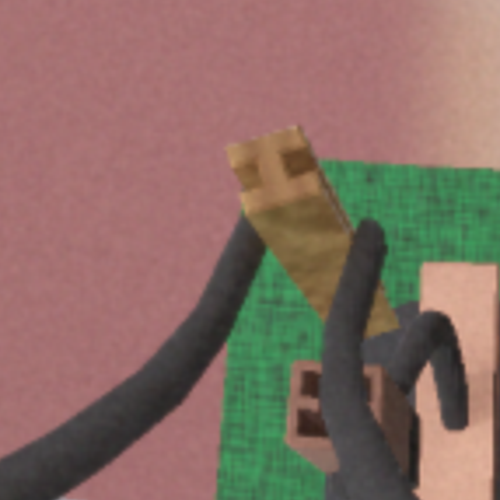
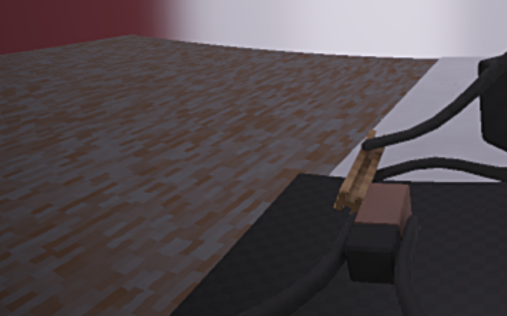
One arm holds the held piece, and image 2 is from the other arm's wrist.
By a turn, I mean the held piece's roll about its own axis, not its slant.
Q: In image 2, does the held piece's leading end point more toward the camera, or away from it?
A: Toward
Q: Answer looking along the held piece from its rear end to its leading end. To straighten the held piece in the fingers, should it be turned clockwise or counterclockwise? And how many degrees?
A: Clockwise, 23°
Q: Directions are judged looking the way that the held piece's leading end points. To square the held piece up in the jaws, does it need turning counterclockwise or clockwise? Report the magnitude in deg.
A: Clockwise, 23°
